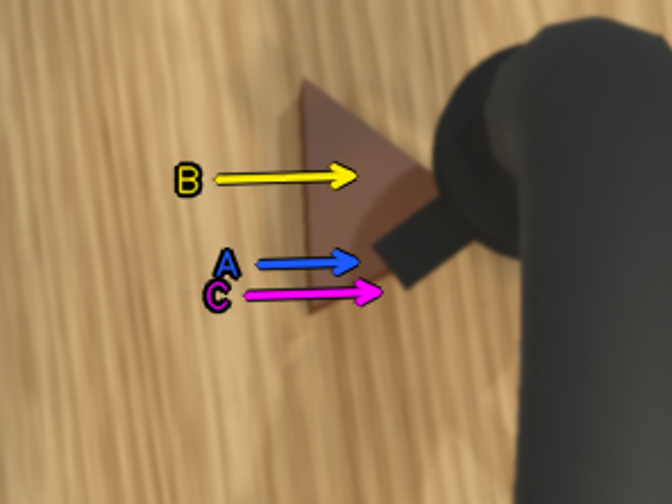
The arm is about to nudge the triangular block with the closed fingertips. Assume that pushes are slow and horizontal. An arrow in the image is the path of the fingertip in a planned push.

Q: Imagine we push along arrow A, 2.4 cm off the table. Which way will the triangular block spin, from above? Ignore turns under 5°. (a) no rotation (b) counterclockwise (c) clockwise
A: b
